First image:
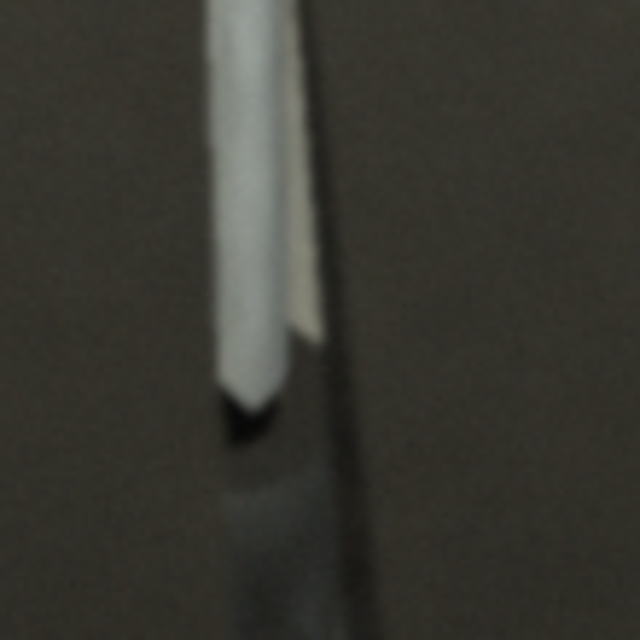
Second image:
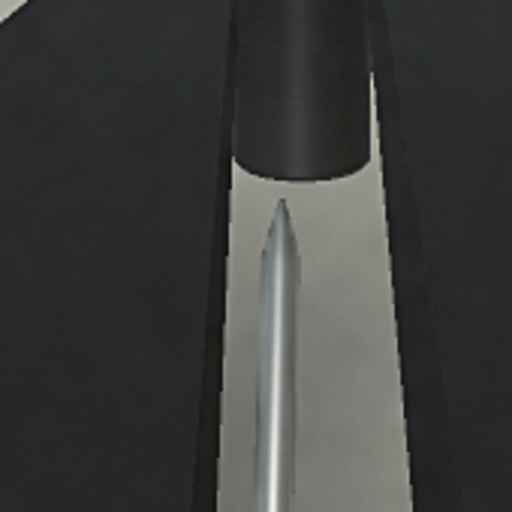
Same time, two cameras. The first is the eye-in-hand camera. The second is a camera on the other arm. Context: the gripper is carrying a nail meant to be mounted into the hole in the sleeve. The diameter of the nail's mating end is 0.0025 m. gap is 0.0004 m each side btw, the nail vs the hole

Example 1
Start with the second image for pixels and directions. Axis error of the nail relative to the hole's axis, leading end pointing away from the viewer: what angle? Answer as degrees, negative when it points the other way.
2
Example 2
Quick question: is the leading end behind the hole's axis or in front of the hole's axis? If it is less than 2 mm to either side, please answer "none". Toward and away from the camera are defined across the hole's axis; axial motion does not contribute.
none
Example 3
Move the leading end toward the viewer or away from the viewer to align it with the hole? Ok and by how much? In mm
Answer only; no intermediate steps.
0 mm
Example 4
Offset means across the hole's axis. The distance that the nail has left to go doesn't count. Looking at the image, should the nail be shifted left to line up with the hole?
No
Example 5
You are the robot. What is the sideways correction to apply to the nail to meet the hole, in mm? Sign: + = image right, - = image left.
+1 mm
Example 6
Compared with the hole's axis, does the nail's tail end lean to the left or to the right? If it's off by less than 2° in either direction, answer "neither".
neither
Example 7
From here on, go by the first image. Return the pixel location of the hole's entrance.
(235, 402)
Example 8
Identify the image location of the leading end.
(253, 404)
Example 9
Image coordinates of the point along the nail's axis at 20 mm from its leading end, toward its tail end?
(250, 173)
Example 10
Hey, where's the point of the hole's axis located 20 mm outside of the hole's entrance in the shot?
(228, 155)
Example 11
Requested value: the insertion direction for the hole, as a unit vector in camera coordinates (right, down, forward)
[0.03, 0.50, 0.86]
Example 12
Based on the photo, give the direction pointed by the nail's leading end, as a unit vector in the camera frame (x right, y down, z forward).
[0.03, 0.47, 0.88]
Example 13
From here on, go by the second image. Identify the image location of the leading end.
(282, 199)
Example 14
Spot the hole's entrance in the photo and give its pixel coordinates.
(301, 163)
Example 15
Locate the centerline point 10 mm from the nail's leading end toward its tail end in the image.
(277, 358)
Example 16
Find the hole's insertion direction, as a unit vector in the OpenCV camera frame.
[0.00, -0.98, -0.21]
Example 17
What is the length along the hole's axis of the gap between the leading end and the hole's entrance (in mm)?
2
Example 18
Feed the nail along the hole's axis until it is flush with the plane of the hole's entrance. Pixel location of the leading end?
(282, 165)
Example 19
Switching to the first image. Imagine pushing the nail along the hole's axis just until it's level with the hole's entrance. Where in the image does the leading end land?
(253, 427)
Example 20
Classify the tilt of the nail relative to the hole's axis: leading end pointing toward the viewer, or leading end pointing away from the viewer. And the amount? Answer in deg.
2° away
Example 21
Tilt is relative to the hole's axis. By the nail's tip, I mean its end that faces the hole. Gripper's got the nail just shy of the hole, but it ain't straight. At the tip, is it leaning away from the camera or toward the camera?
Away
